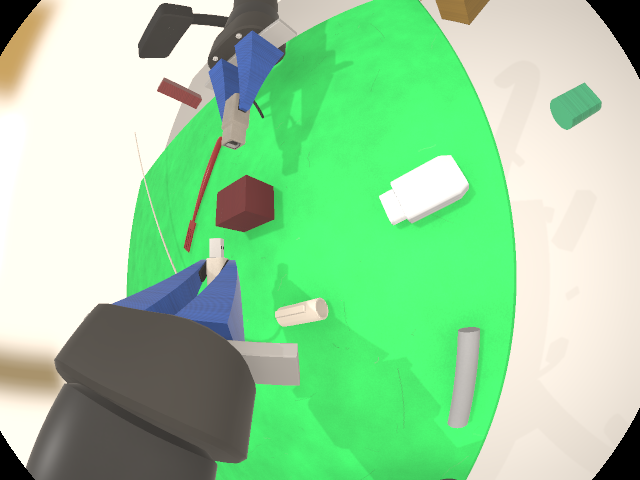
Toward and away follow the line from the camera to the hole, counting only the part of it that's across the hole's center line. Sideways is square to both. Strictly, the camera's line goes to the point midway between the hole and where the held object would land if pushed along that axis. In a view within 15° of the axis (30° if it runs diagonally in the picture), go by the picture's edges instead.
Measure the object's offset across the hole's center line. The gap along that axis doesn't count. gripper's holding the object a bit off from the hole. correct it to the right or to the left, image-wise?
to the right
